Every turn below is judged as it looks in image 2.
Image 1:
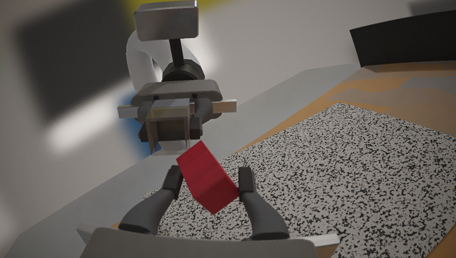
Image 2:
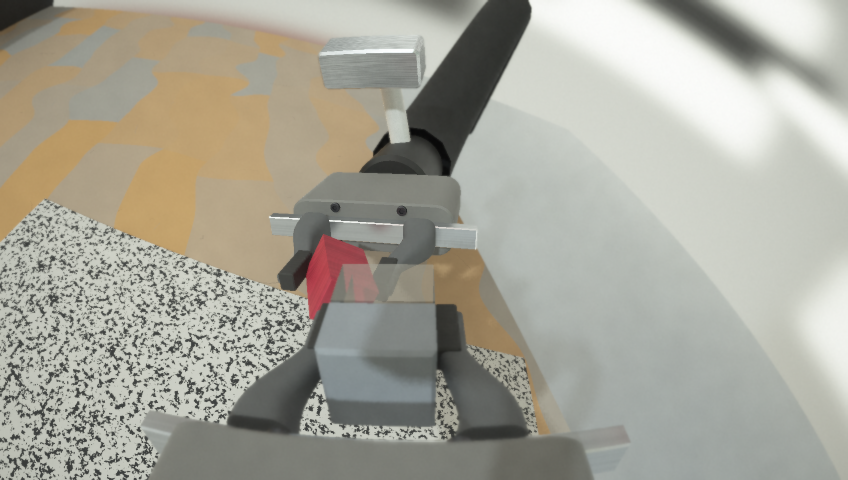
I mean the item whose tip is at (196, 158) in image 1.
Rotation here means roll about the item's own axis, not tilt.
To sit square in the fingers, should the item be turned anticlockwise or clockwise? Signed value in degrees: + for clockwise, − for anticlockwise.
-30
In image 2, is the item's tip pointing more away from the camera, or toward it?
toward
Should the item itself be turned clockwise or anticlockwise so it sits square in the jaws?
anticlockwise
